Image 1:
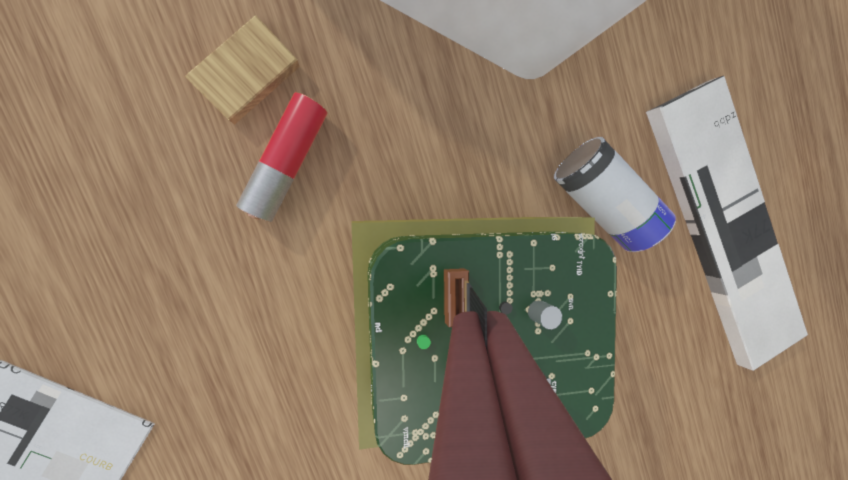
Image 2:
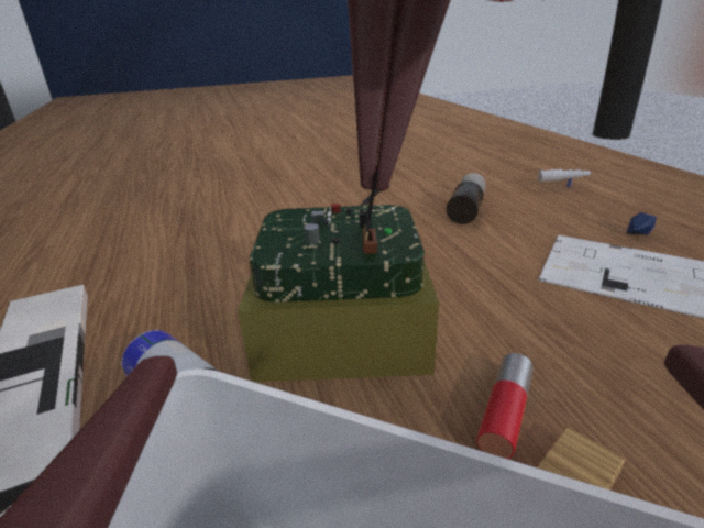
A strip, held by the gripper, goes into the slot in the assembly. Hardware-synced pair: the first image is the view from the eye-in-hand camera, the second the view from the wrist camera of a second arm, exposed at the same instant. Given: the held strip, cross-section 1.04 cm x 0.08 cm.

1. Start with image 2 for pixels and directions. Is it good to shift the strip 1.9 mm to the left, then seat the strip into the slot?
Not yet. That move goes the wrong way. Swing the strip's rear end 10° to the left, pivoting on its tip. Move the strip 1.9 mm to the right. Then slide it straight in.
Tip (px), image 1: (466, 298)
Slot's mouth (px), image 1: (459, 299)
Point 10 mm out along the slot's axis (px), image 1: (470, 308)
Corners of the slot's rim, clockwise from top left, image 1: (455, 279), (462, 278), (462, 319), (456, 319)
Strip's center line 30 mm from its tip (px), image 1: (485, 334)
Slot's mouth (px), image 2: (369, 235)
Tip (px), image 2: (365, 235)
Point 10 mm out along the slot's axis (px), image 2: (369, 215)
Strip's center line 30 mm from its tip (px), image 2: (376, 171)
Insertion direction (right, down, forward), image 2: [0.03, 0.87, 0.48]
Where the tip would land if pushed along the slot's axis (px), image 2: (365, 235)
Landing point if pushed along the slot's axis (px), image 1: (465, 298)

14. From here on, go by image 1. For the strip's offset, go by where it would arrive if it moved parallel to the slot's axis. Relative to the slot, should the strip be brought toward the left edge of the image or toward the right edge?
It should be brought toward the left edge.

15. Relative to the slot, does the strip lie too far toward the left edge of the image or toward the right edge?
It lies too far toward the right edge.
